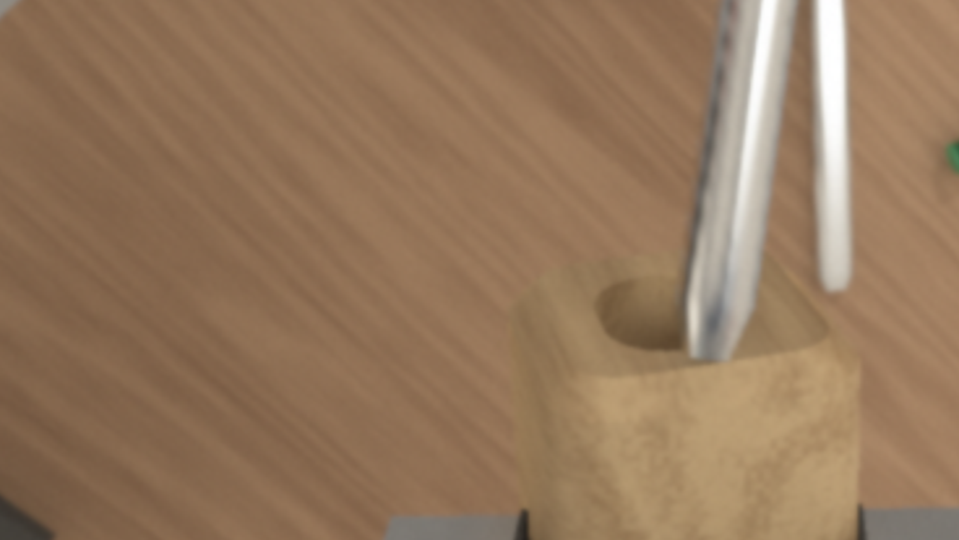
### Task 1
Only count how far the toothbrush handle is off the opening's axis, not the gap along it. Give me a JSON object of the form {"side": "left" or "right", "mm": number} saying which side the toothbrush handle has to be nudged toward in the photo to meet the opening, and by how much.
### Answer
{"side": "left", "mm": 2.9}
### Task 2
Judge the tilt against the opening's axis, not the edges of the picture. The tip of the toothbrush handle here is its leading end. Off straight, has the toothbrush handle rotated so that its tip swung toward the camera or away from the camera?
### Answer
Toward the camera
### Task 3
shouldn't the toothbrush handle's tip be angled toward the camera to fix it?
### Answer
no
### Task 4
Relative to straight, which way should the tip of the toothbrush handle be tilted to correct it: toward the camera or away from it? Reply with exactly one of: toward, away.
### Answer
away
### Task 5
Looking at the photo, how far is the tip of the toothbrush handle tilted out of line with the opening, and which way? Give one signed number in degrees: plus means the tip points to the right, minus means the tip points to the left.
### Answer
-9°
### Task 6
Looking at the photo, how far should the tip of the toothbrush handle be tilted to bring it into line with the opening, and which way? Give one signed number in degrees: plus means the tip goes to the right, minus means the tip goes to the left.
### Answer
9°
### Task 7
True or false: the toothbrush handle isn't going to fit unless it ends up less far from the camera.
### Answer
False
